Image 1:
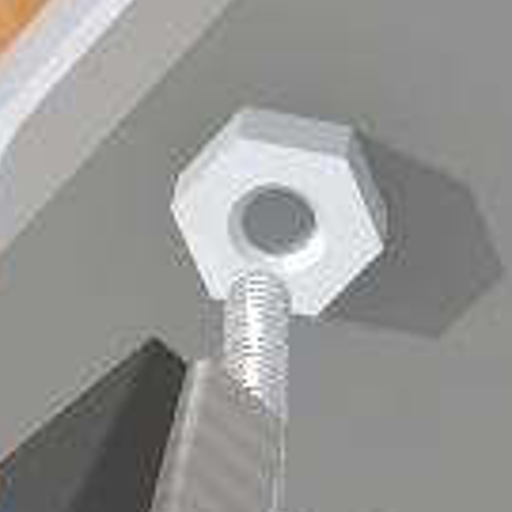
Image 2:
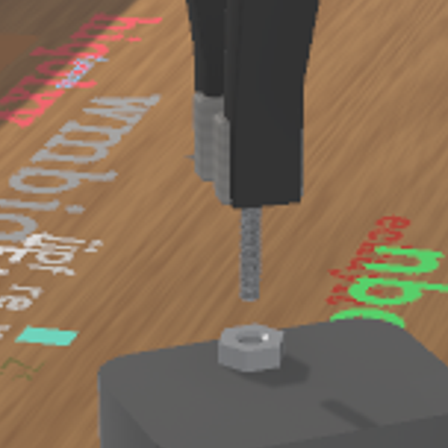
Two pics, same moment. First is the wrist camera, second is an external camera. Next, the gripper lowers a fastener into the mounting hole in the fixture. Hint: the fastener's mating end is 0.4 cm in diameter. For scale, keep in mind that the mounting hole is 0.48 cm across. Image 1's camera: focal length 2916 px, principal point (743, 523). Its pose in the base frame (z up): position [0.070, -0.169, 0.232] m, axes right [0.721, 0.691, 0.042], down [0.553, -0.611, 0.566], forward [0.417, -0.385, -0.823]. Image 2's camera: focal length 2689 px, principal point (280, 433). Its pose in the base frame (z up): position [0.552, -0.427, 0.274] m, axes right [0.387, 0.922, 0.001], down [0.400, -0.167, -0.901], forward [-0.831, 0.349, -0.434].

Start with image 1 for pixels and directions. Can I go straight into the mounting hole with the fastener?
No. Swing the fastener's rear end 4° left and 3° towards the camera, pivoting on its leading end. Then push it straight in.
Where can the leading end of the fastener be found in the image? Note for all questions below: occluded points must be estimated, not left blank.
(258, 294)
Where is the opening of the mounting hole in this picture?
(277, 229)
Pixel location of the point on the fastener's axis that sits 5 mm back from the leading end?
(256, 341)
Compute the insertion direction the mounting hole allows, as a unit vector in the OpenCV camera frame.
[-0.04, -0.57, 0.82]
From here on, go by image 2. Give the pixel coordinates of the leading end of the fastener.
(249, 296)
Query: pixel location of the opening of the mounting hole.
(251, 337)
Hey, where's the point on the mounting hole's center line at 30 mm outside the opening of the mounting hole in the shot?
(250, 191)
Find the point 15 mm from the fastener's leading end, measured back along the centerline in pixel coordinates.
(250, 226)
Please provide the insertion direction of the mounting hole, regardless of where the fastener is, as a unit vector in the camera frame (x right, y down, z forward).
[0.00, 0.90, 0.43]
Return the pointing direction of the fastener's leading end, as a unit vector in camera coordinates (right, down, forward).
[-0.02, 0.86, 0.51]
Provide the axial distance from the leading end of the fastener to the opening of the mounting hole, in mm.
8.4 mm
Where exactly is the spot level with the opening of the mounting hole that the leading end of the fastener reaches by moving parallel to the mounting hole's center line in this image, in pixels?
(249, 337)
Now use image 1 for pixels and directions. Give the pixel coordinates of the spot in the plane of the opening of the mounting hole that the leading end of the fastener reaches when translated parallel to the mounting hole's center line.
(271, 228)
